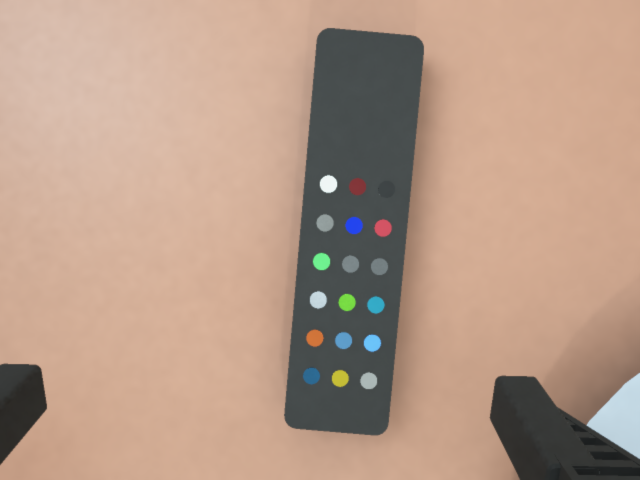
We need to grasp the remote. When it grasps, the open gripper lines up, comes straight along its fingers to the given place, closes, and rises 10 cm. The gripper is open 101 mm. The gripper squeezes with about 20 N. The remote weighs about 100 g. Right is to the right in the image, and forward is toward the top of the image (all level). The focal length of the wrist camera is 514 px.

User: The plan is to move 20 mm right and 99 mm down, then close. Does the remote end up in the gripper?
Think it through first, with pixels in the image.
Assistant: Open fingertips: [217, 310] and [458, 316]
Their height above the table: 16 mm
Way in: clear.
The fingers overlap it by 3 mm from their tips.
Width at the pads: 44 mm
Once gripped, the pads press on it about 10° from head-on.
Weight: about 100 g
Center of mass: [351, 234]
The pads can hold that.
Answer: Yes.
